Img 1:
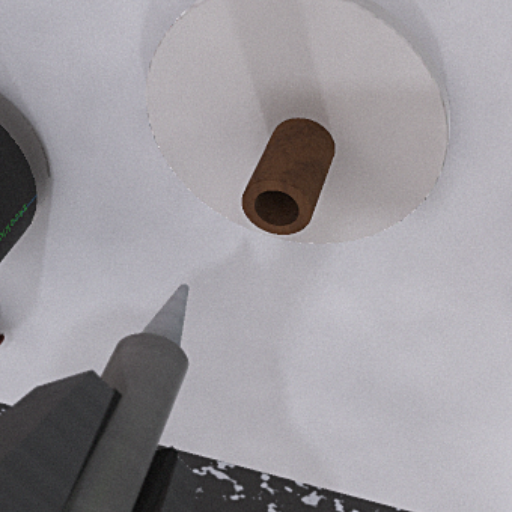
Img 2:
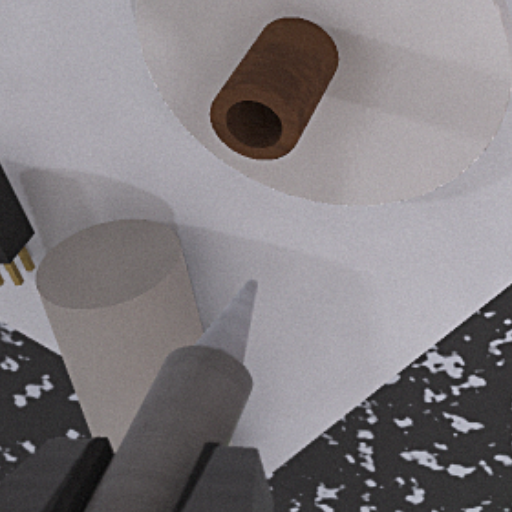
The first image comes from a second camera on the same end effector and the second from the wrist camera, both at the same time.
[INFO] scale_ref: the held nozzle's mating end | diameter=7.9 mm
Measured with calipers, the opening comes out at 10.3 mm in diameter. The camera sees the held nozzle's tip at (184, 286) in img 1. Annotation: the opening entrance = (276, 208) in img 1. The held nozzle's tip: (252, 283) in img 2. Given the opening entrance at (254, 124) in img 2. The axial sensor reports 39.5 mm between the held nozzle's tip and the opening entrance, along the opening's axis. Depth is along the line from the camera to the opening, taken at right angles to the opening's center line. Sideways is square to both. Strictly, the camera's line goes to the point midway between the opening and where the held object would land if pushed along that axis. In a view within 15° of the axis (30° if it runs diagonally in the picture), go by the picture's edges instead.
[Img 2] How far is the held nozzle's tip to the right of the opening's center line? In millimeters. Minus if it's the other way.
12.0
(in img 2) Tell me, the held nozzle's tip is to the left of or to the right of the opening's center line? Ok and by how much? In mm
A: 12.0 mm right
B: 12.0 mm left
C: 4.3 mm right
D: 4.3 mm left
A
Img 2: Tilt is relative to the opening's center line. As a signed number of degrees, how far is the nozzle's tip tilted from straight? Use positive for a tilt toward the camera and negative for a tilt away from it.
+3°
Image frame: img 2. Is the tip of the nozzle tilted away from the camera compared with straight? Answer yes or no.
no
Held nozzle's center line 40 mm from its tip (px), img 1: (94, 485)
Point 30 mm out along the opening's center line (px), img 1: (236, 302)
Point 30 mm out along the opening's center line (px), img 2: (187, 232)
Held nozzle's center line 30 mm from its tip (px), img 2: (168, 459)
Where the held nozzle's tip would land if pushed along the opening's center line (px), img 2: (328, 131)
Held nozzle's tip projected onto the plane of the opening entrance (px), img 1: (248, 161)
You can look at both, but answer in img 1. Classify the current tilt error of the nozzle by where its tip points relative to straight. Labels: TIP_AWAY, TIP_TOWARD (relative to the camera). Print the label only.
TIP_AWAY
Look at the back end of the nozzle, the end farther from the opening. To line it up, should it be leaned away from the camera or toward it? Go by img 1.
Away
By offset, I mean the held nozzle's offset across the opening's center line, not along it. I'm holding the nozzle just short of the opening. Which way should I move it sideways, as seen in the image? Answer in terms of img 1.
Right.
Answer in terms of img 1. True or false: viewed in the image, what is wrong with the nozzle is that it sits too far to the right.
False
